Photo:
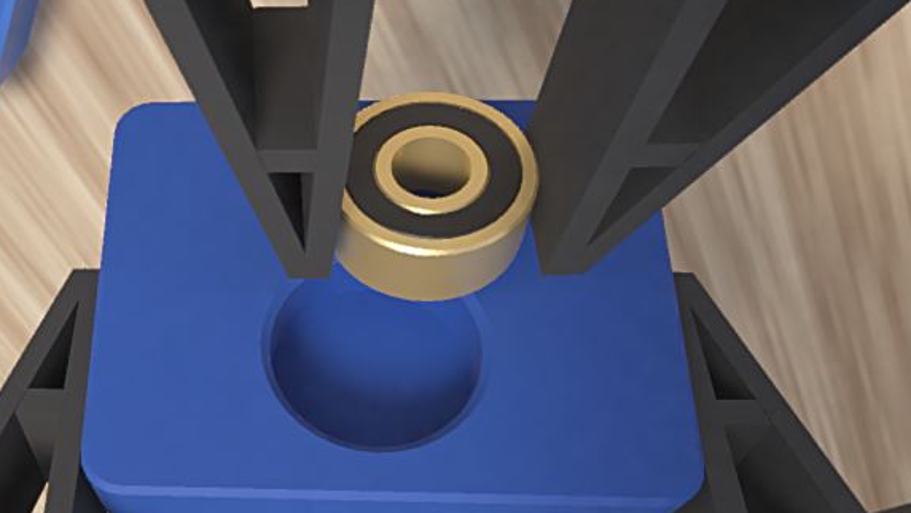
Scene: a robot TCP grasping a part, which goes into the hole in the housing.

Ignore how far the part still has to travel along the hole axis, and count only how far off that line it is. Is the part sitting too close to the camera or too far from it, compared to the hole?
Too far
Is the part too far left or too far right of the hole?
right
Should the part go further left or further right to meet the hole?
left
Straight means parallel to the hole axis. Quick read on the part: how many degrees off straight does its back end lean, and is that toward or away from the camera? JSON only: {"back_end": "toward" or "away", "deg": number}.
{"back_end": "away", "deg": 4}
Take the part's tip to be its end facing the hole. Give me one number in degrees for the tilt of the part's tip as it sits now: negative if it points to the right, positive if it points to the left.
-2°
